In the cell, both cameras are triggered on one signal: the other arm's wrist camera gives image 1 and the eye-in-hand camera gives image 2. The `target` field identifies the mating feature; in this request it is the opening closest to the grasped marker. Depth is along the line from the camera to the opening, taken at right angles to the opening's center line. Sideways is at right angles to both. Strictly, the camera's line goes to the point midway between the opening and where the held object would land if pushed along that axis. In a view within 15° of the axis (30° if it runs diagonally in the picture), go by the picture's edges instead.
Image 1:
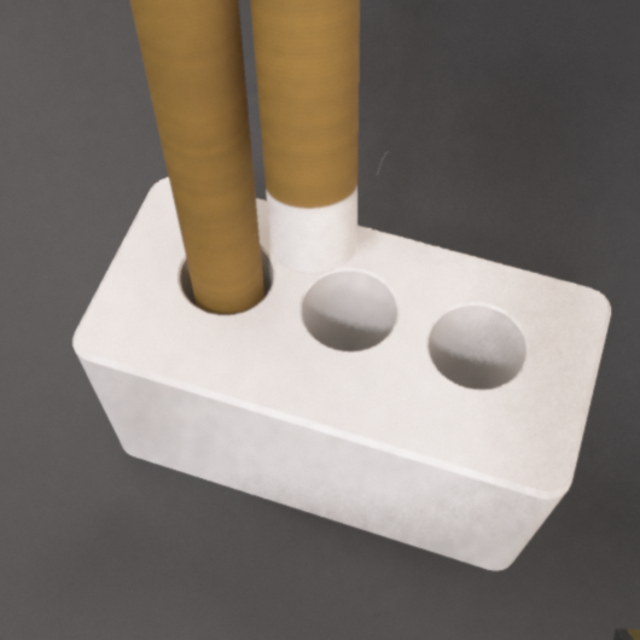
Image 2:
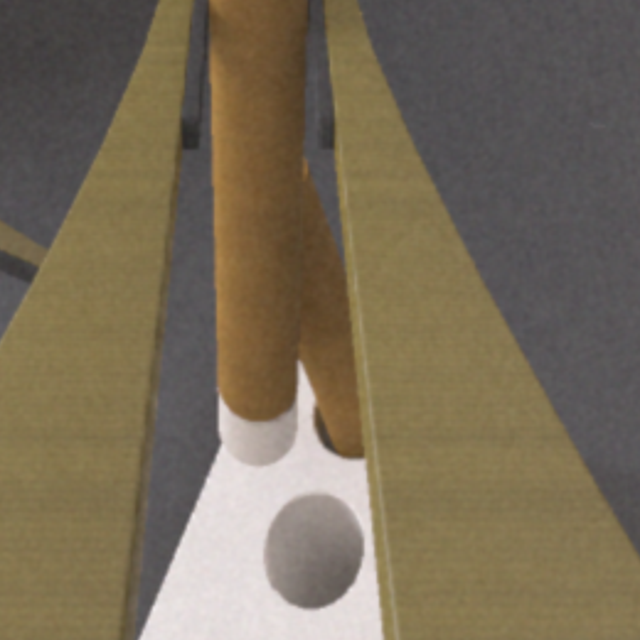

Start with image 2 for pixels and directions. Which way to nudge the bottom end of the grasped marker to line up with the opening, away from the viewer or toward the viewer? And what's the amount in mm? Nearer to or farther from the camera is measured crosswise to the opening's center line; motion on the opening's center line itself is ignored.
toward, 7.7 mm

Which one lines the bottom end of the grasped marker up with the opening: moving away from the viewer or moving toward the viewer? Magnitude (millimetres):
toward, 7.7 mm

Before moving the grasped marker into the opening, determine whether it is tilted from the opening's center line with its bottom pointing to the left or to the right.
left

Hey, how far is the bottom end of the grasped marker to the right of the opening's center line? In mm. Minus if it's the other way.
-0.6

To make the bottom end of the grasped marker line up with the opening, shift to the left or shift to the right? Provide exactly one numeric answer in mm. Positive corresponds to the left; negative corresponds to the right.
-0.6
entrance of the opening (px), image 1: (349, 309)
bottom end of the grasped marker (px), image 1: (313, 251)
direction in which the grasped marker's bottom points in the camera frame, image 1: [0.04, 0.63, 0.77]
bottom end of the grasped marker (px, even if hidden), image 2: (258, 429)
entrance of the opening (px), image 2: (314, 547)
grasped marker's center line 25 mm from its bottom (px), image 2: (258, 325)
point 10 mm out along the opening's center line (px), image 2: (298, 512)
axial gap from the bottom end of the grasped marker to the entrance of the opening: 21.7 mm
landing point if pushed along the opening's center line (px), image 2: (292, 506)
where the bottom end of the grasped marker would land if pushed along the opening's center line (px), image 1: (313, 329)

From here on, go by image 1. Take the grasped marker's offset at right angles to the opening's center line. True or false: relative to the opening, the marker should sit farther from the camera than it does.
True

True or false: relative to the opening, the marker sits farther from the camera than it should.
False

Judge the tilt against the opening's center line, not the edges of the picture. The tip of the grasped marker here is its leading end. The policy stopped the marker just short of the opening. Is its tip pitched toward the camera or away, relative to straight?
Its tip is pitched toward the camera.
